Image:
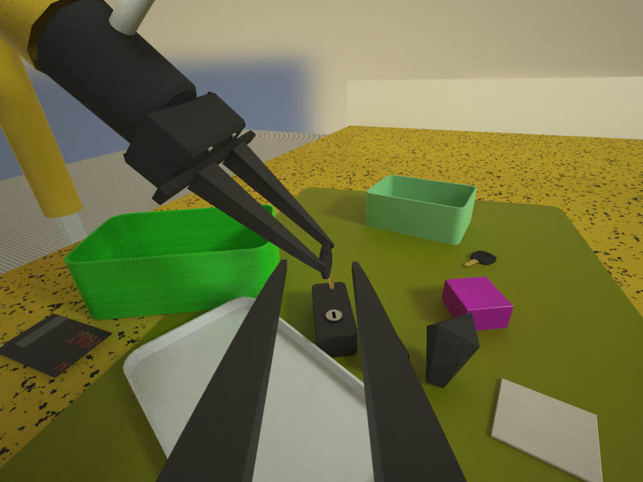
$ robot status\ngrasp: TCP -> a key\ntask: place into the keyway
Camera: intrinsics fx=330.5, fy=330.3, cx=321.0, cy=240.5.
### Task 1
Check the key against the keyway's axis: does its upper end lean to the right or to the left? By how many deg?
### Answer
8° left

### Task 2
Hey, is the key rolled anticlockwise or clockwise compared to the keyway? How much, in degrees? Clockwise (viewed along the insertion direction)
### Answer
Hard to tell from this view: probably between 27° clockwise and 10° anticlockwise. I'd look again from closer, or from another side.

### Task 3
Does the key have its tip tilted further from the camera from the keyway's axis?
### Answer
yes

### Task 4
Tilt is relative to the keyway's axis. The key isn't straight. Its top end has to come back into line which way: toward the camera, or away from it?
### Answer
away
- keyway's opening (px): (333, 314)
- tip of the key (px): (332, 288)
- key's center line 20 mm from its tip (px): (328, 272)
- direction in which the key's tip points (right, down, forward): [0.17, 0.73, 0.66]
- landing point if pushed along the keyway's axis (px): (333, 314)
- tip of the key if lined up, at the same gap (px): (333, 288)
